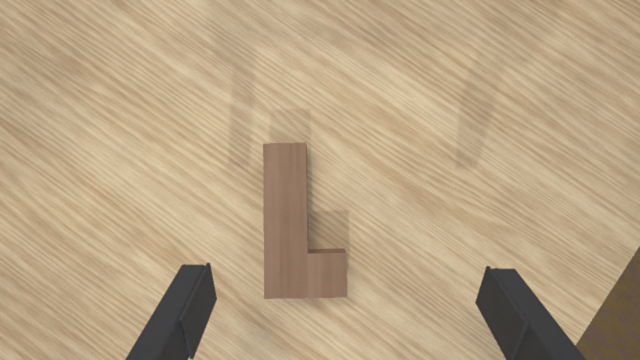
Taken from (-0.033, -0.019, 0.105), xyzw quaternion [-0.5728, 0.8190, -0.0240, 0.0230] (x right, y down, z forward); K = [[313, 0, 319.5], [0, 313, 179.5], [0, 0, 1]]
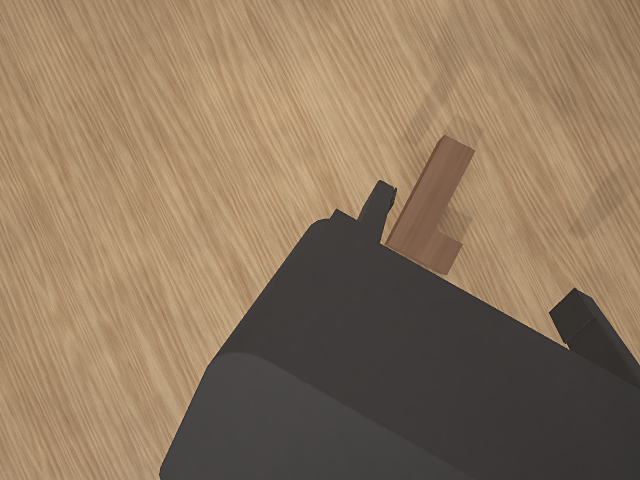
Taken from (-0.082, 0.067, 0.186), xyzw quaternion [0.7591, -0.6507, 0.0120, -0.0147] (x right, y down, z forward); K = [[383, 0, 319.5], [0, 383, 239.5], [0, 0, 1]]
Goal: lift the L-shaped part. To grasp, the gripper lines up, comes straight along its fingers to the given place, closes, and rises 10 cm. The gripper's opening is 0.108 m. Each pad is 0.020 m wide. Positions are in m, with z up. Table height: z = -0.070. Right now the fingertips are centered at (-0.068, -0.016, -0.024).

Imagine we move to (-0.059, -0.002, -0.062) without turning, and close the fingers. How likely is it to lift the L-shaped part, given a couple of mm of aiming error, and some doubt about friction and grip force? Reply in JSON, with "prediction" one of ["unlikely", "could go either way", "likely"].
{"prediction": "likely"}
